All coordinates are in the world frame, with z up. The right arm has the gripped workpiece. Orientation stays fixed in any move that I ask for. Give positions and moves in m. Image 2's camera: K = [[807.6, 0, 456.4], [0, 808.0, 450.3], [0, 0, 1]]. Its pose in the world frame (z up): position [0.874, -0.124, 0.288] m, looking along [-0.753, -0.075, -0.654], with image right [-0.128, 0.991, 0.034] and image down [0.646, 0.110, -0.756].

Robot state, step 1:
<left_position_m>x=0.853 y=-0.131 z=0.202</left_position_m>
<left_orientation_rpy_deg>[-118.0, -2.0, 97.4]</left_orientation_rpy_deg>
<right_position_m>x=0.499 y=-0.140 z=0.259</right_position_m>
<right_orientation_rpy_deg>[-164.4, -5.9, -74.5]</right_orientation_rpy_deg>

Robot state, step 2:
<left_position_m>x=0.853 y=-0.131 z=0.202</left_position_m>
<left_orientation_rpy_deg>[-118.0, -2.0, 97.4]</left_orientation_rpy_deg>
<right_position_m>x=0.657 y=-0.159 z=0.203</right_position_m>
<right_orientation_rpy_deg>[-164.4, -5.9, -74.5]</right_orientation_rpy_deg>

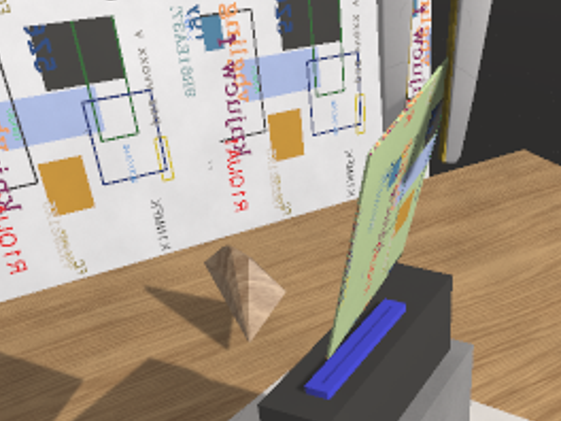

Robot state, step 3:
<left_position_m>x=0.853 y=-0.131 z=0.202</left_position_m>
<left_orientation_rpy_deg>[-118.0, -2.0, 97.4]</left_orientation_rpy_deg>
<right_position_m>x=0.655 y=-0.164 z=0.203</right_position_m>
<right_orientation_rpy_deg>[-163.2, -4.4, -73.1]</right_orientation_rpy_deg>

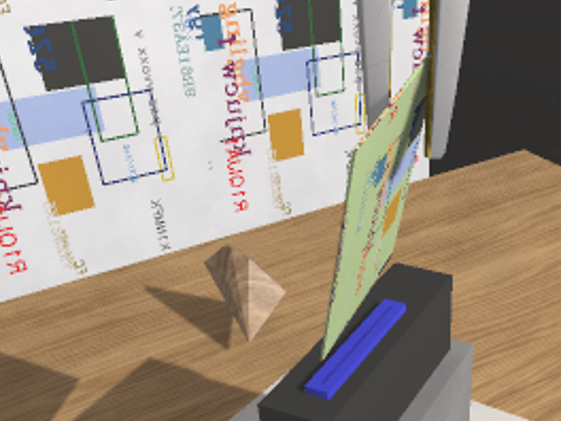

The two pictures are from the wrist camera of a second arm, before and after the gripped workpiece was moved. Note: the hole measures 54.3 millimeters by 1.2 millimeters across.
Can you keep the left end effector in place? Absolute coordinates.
x=0.853 y=-0.131 z=0.202
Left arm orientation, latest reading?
[-118.0, -2.0, 97.4]
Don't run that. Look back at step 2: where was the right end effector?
x=0.657 y=-0.159 z=0.203
